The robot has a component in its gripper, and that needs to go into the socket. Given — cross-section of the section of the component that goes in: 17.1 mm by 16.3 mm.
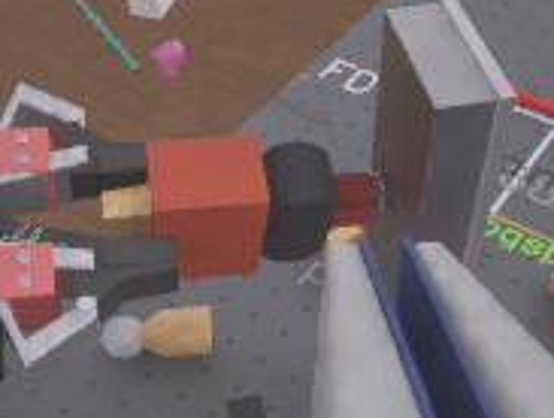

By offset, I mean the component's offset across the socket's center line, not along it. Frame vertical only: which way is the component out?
Toward the bottom
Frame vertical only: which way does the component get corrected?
Toward the top
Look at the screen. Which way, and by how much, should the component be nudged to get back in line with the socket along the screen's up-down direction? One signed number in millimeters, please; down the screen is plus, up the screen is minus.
-3 mm
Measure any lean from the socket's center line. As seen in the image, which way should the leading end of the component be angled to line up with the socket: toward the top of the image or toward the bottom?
top
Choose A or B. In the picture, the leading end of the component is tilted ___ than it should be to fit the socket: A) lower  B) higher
A
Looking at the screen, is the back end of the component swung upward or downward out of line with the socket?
upward
